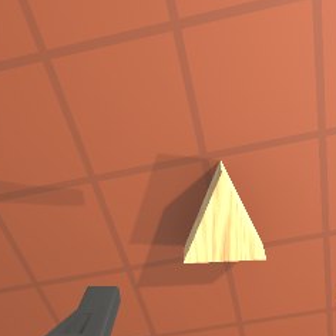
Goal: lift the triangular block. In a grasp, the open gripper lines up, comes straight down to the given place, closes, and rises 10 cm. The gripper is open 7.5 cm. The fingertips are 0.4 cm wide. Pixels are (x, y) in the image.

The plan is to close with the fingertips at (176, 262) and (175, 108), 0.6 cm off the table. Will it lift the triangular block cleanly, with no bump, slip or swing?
No
